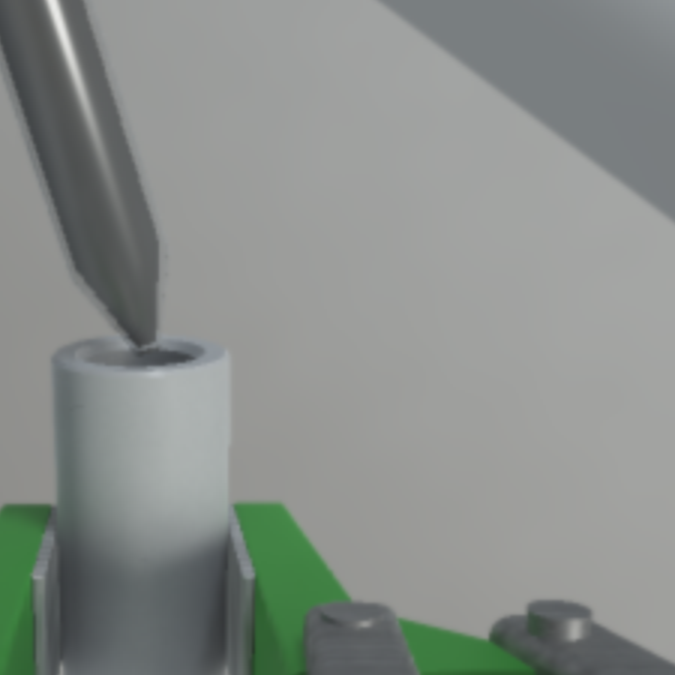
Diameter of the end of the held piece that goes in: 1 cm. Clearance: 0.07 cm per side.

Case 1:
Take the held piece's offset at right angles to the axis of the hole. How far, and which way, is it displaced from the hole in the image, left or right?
0.9 mm right

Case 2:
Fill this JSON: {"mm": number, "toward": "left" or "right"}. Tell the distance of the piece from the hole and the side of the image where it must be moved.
{"mm": 0.9, "toward": "left"}

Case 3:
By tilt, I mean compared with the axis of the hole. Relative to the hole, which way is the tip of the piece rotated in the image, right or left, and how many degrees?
Right, 17 degrees

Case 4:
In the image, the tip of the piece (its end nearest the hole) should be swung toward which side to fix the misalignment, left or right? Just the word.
left
